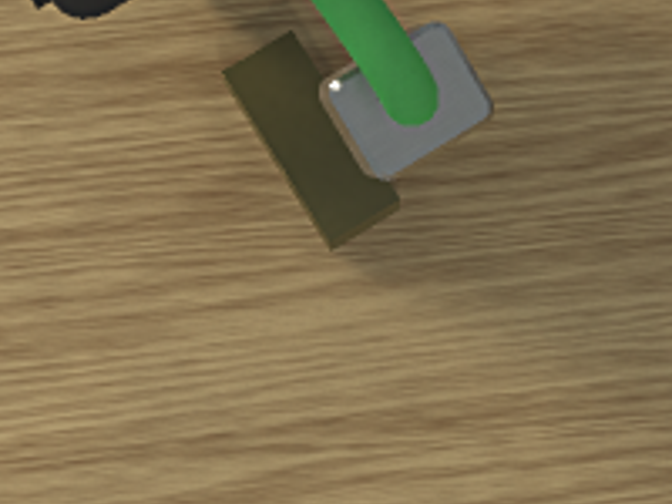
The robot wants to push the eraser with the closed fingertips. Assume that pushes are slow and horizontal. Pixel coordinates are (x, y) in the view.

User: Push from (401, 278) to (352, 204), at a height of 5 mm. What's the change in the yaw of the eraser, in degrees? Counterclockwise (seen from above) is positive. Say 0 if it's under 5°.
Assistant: 0

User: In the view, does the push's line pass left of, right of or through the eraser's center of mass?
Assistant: Through it
